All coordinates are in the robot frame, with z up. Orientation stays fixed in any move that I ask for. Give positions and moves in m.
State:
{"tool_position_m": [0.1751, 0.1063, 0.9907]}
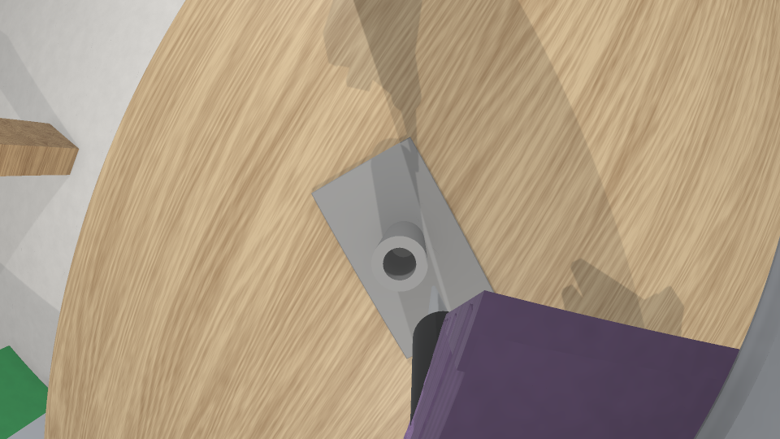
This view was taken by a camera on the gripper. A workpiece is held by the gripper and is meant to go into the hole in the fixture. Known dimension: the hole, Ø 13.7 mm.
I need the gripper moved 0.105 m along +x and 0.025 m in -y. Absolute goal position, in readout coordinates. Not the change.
[0.2801, 0.0813, 0.9907]
